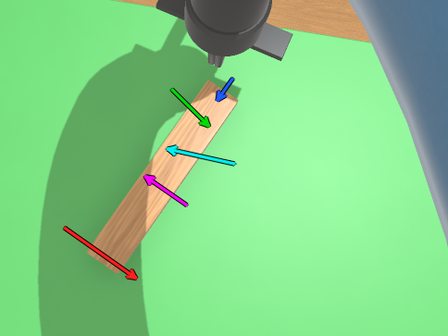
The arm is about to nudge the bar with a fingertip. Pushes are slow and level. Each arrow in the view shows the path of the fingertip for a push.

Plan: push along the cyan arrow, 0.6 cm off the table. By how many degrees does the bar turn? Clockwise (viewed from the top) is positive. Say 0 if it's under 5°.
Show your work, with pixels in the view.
The push goes from (234, 163) to (168, 149).
In the view, it goes mostly left.
The center of mass is at (163, 176).
The push's line passes above the center of mass.
Pushing left, above the center of mass, turns it counterclockwise.
Answer: -19
